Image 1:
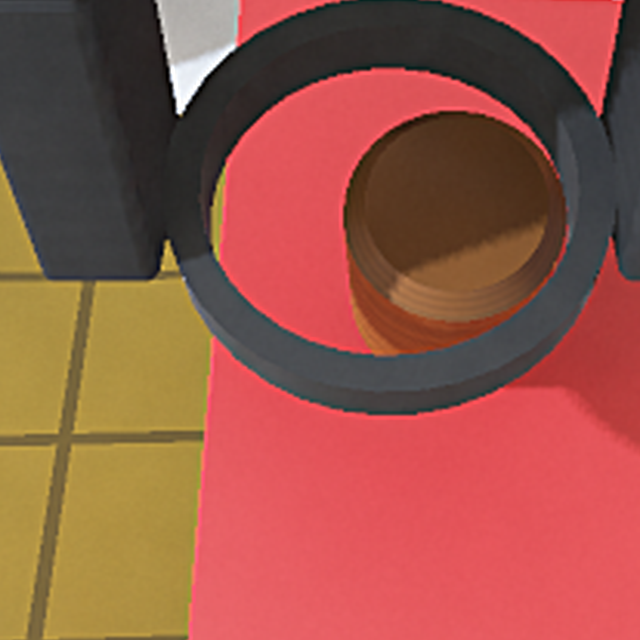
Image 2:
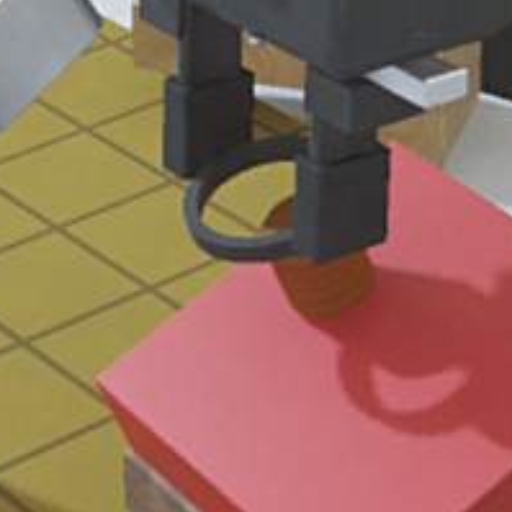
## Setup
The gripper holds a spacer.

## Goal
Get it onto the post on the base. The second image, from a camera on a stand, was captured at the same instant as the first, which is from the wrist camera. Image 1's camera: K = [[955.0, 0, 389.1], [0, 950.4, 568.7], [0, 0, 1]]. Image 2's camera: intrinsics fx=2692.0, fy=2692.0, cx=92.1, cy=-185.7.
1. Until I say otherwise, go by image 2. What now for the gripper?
Tilt the spacer's rear end 6.4 deg left and 2.8 deg to the near side, pivoting on its leading end. Move the spacer 5 mm right and 4 mm to the near side. Then guide it straight on.
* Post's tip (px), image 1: (456, 203)
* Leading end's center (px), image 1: (389, 219)
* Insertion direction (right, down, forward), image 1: [0.00, 0.12, 0.99]
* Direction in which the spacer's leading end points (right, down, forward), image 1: [0.00, 0.24, 0.97]
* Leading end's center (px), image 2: (271, 207)
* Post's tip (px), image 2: (300, 218)
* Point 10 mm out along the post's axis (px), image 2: (285, 185)
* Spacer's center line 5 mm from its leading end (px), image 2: (265, 190)
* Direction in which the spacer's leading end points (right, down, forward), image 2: [0.27, 0.84, 0.47]
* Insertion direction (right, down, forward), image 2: [0.36, 0.78, 0.52]
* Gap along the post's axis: 2 mm
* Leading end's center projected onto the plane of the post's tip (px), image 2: (274, 215)
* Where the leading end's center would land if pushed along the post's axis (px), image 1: (389, 231)
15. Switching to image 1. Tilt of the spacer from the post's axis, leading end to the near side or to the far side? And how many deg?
Near side, 7.0 deg
